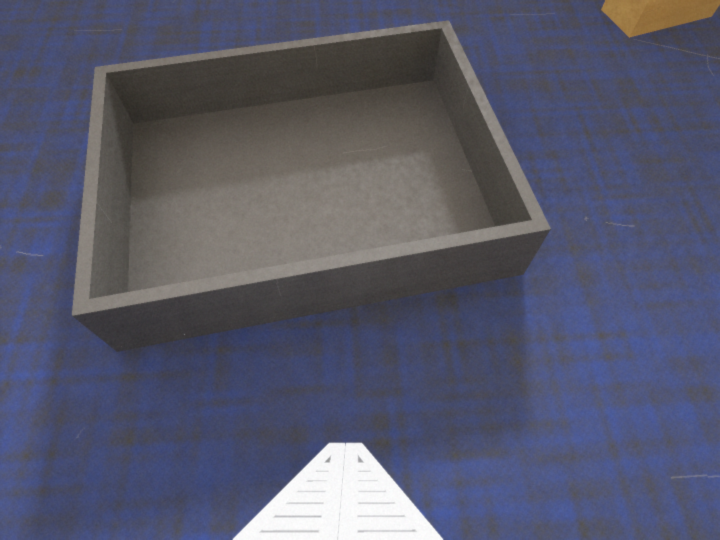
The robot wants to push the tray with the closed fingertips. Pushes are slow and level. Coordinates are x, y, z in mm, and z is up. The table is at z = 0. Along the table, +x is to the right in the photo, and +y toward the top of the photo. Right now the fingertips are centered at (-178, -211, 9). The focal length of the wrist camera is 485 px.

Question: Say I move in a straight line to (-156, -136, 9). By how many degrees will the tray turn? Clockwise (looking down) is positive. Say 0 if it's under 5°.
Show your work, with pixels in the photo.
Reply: The push goes from (345, 459) to (414, 218).
In the photo, it goes mostly up.
The center of mass is at (303, 176).
The push's line passes right of the center of mass.
Pushing up, right of the center of mass, turns it counterclockwise.
Answer: -18

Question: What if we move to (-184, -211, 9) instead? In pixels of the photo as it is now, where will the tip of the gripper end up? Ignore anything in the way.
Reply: (322, 459)
